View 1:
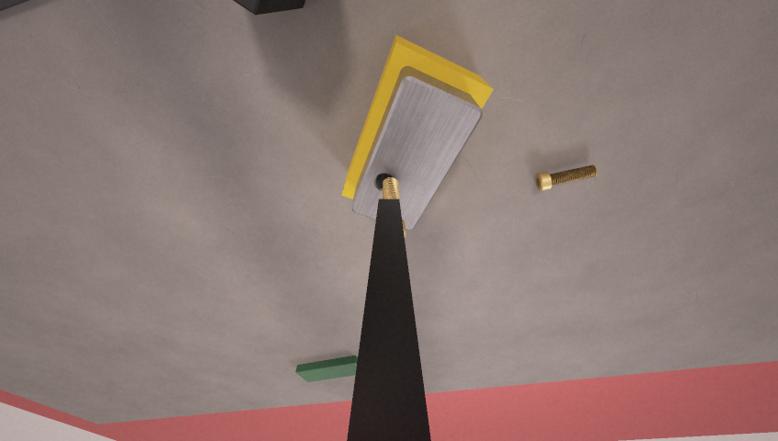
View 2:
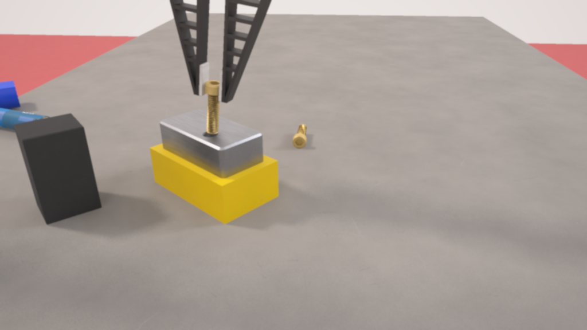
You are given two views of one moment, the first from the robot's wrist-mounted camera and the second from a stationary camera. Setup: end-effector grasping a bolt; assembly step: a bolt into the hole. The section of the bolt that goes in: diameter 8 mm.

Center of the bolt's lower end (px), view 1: x=390, y=183
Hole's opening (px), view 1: x=384, y=182
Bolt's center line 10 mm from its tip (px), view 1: x=390, y=196
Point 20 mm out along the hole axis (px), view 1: x=383, y=206
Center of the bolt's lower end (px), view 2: x=212, y=131
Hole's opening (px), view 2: x=210, y=134
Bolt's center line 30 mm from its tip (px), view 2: x=214, y=89
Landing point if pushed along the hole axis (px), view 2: x=212, y=132
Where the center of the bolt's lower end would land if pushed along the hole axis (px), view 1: x=390, y=182
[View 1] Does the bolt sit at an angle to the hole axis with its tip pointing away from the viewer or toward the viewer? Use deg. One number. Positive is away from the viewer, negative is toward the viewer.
-7
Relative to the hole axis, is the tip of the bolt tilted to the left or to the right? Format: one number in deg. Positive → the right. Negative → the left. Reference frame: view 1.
-1
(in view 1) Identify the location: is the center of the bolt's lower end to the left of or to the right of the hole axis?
Right
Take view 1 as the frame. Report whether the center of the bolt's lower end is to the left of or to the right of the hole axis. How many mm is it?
Right, 2.9 mm
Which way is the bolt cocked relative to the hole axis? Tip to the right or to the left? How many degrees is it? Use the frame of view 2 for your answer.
Left, 7°
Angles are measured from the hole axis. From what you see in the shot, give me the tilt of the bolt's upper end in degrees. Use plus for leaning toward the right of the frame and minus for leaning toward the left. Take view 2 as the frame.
7°
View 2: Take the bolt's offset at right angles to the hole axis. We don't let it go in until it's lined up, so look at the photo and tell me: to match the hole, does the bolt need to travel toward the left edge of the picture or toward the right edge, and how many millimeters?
Toward the left edge, 1.7 mm
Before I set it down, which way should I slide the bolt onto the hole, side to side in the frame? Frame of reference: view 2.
Left
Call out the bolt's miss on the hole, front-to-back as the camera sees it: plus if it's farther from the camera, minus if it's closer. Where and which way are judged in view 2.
+2.4 mm
